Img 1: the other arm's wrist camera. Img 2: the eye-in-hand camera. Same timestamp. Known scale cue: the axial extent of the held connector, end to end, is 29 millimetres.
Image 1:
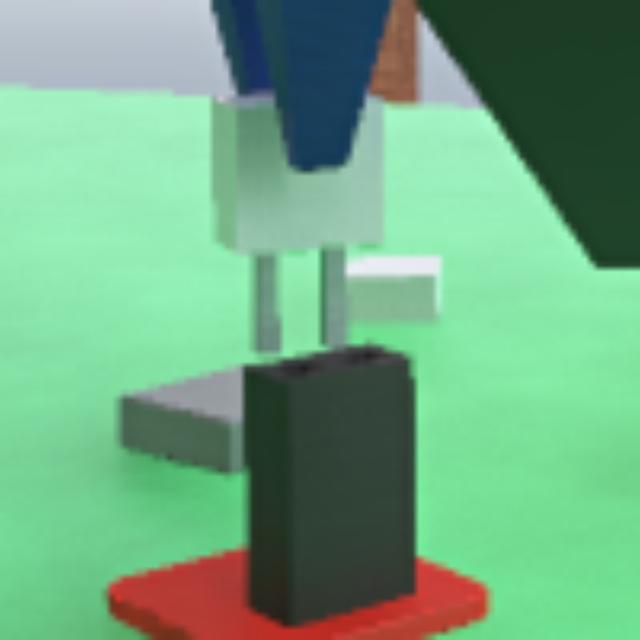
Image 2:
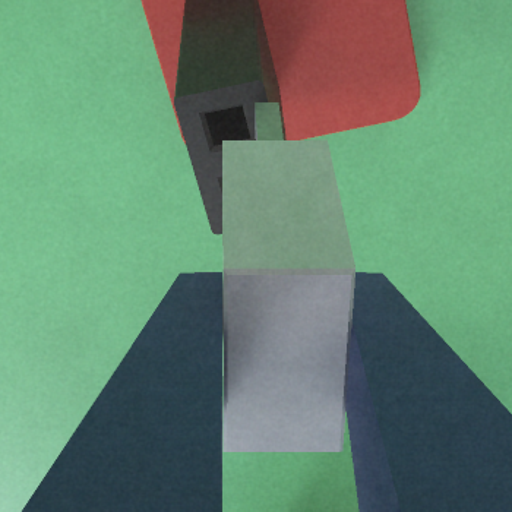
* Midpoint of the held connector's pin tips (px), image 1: (300, 349)
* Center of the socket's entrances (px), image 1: (329, 361)
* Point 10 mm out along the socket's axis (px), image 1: (328, 275)
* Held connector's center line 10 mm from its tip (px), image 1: (299, 263)
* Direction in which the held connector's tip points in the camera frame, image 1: [-0.01, 0.99, 0.14]
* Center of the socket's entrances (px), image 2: (236, 160)
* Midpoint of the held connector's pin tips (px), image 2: (265, 146)
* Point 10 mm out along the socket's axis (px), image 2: (238, 219)
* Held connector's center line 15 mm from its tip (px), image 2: (274, 240)
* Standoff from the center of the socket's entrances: 1.1 mm
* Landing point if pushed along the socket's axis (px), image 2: (265, 141)
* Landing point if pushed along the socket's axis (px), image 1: (300, 358)
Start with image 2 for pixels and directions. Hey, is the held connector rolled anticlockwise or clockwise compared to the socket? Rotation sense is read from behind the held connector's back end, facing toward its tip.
Clockwise
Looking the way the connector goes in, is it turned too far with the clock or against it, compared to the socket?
With it
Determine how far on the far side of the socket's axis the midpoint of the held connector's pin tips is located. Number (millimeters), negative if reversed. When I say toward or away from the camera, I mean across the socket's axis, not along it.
-2.1
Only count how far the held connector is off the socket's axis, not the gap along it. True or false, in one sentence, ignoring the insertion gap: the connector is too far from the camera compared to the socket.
False, it is not too far from the camera.
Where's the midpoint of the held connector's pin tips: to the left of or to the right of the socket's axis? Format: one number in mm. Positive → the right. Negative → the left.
3.1
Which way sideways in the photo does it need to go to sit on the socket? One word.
left
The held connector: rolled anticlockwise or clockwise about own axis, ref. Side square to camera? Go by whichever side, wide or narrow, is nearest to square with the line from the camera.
Clockwise
